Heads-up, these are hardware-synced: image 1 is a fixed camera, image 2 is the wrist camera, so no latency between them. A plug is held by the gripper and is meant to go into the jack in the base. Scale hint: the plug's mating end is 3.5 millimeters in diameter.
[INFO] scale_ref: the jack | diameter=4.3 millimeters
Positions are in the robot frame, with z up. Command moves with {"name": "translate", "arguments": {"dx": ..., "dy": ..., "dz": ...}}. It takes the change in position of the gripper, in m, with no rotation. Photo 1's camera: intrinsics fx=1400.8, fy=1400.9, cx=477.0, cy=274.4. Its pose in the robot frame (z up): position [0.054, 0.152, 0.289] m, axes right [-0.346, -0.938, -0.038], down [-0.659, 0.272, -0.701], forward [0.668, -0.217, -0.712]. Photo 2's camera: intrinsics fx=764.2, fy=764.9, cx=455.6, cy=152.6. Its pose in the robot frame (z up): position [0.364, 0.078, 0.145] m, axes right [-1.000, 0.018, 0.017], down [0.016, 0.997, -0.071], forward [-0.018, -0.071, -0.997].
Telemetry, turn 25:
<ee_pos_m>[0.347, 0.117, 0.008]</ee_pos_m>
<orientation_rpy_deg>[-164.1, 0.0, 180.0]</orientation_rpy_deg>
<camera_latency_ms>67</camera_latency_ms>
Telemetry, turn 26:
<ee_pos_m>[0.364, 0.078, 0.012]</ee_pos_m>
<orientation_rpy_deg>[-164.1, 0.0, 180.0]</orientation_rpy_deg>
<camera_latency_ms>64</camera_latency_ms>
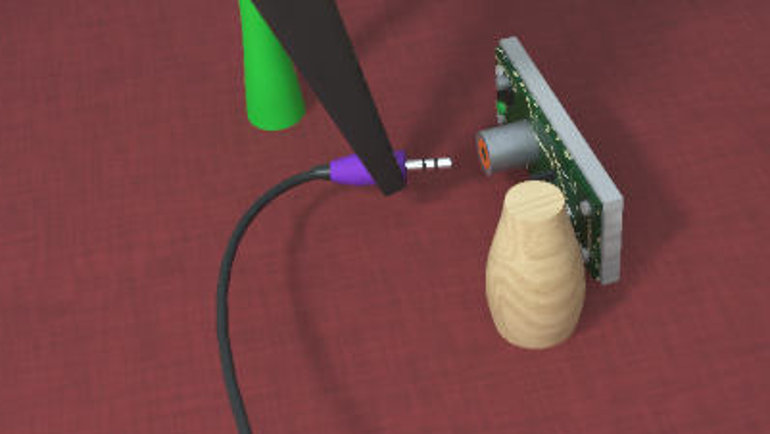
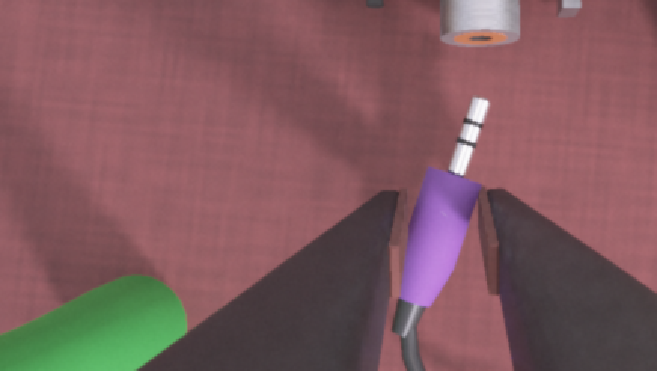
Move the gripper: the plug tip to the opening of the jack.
{"name": "translate", "arguments": {"dx": 0.000, "dy": -0.010, "dz": 0.000}}
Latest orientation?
[-164.1, 0.0, 180.0]
